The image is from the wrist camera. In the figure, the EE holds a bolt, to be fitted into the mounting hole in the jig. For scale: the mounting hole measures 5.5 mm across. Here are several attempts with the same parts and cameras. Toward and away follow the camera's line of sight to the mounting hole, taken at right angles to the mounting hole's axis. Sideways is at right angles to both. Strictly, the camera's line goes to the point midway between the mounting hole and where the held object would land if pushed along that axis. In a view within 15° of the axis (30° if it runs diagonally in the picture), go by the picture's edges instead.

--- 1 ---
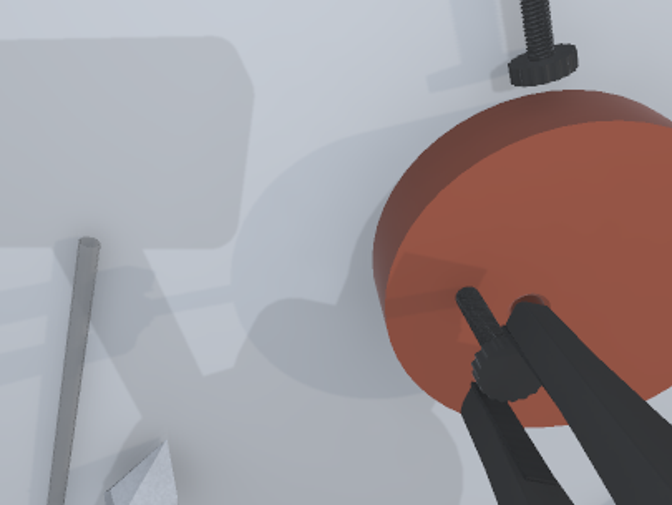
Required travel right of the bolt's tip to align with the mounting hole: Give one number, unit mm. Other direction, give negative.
7

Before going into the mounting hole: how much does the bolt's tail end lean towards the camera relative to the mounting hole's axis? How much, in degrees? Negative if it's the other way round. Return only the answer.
2.2

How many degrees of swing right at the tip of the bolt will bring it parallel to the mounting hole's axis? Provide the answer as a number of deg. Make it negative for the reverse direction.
2.7

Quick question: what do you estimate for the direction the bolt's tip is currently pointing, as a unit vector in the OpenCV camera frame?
[0.08, -0.48, 0.87]

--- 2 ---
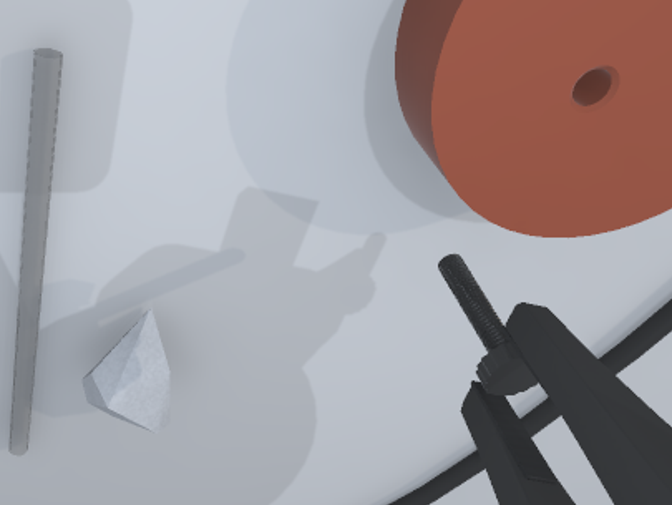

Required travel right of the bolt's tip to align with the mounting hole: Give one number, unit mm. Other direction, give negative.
31

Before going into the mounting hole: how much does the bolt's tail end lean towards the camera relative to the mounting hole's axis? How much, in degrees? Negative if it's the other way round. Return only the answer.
-8.9

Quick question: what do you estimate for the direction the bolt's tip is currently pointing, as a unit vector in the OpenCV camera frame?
[-0.15, -0.72, 0.67]

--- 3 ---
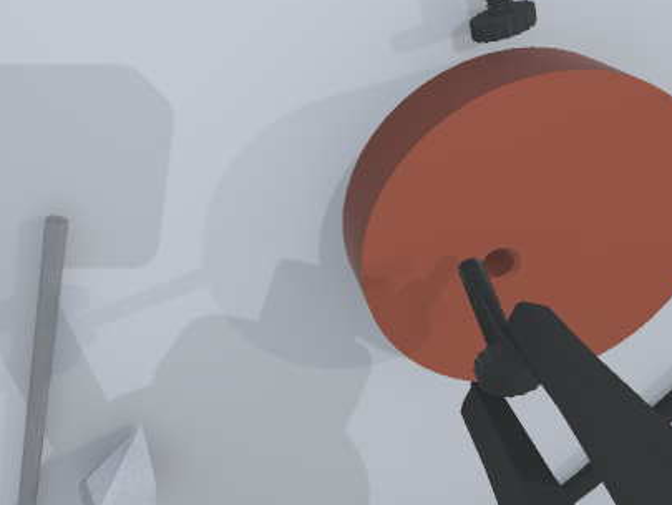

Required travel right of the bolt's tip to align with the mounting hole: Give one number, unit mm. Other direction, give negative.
4

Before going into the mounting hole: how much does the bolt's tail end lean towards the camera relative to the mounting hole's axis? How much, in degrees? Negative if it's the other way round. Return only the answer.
-7.8

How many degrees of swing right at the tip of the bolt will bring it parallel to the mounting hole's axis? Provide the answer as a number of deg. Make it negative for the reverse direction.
-9.9

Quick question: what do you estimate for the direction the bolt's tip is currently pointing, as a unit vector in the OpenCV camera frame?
[0.04, -0.69, 0.72]

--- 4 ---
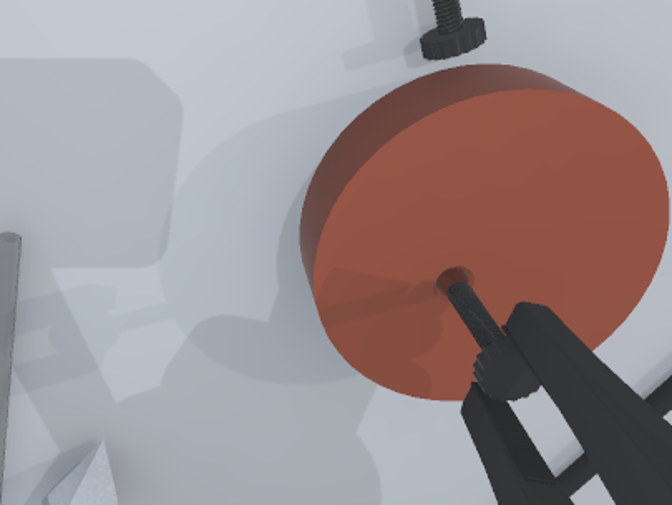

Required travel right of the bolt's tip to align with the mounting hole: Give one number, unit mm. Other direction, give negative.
0

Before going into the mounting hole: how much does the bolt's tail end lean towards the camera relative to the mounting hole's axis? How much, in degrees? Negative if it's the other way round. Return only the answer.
0.0

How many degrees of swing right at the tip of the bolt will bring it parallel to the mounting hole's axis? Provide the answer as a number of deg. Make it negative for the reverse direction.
0.0

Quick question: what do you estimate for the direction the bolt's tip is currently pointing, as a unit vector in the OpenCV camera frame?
[0.00, -0.52, 0.85]

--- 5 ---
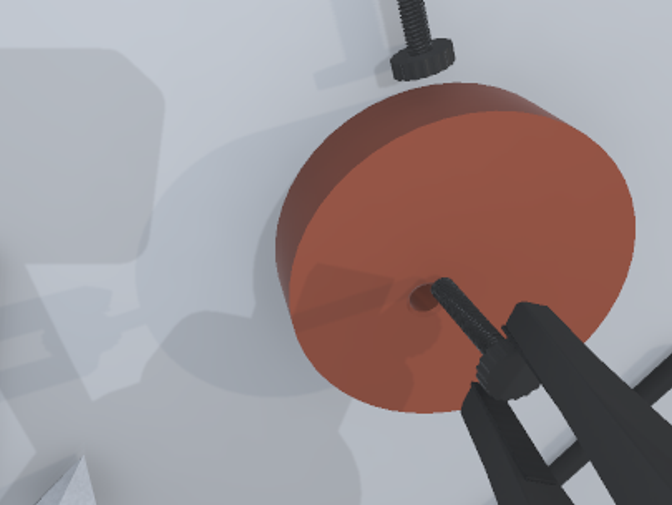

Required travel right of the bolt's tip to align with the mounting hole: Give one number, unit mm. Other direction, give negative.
-3

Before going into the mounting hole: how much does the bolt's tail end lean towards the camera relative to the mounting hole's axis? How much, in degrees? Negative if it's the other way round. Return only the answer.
-6.0

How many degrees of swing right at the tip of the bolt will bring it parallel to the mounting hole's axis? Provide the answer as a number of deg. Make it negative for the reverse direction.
4.3

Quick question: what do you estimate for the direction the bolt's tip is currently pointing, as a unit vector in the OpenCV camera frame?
[-0.15, -0.55, 0.82]

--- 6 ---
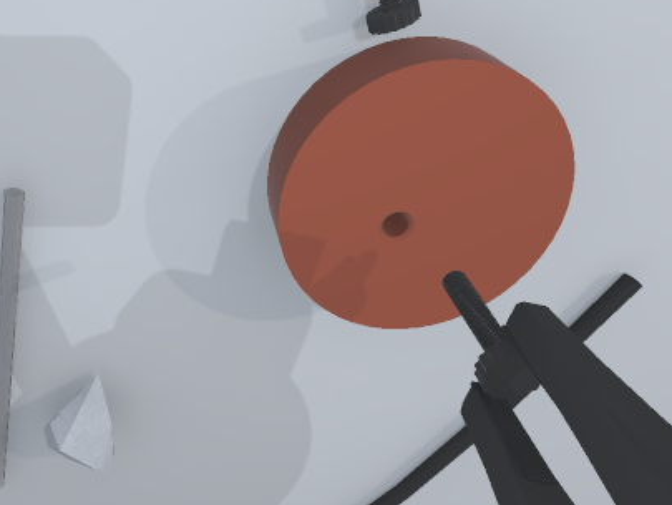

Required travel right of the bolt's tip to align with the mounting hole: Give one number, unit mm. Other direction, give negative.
-3

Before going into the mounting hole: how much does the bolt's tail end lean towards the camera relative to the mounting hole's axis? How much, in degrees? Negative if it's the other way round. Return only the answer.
-3.6

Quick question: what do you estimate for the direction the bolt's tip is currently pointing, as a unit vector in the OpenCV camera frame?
[-0.07, -0.60, 0.79]

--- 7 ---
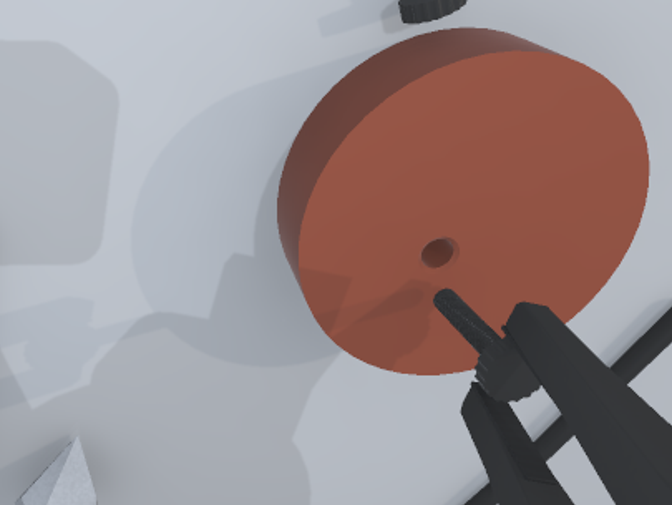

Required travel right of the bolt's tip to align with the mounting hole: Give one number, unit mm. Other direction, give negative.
4

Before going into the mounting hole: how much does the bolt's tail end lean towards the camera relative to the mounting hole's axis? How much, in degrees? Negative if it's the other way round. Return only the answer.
2.8

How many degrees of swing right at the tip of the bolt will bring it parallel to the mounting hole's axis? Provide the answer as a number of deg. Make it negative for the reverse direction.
3.7

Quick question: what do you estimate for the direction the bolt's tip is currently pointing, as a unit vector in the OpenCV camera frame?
[-0.11, -0.47, 0.88]
